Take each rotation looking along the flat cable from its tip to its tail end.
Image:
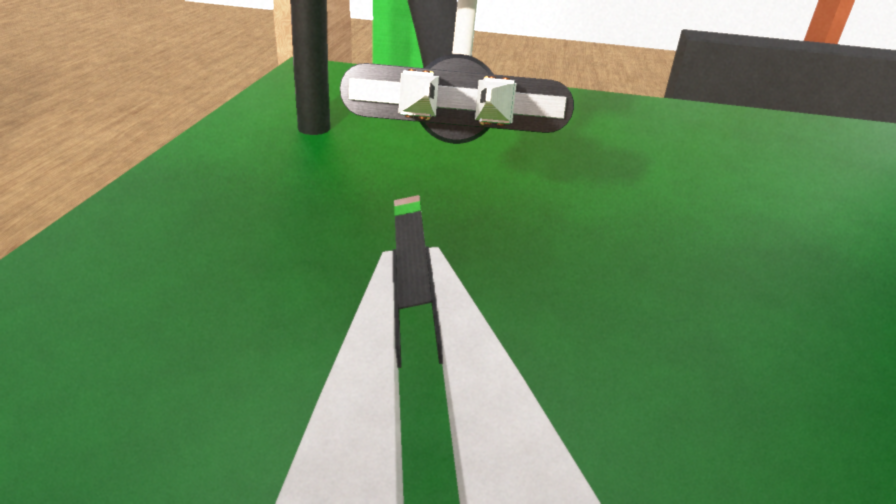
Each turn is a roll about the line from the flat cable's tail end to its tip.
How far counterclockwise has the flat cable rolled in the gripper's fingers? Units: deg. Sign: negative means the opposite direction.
-8
